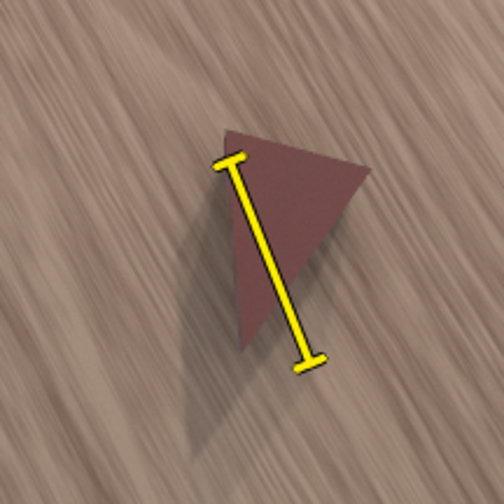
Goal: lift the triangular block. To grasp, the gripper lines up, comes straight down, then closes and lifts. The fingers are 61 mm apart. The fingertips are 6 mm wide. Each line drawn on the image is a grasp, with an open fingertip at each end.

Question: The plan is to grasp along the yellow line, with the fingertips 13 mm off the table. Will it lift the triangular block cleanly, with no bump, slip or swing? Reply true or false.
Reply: false
